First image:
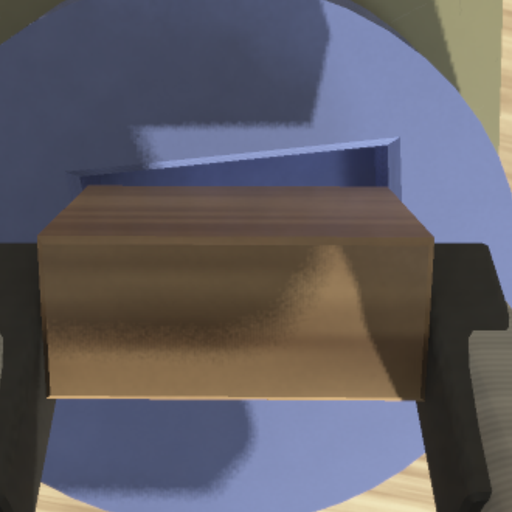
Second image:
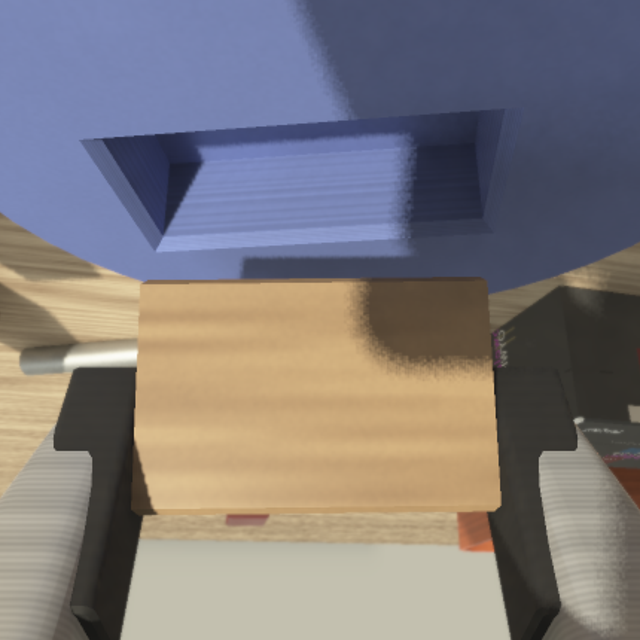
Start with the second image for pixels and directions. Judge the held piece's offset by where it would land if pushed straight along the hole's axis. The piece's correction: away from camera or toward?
Toward the camera.
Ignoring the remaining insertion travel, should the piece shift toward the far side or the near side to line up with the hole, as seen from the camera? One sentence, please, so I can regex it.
It should shift toward the near side.
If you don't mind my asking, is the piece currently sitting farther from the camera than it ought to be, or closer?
farther
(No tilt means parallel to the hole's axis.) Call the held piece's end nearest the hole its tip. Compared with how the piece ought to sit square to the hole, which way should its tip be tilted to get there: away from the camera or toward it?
Away from the camera
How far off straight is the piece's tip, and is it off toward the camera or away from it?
11°, toward the camera
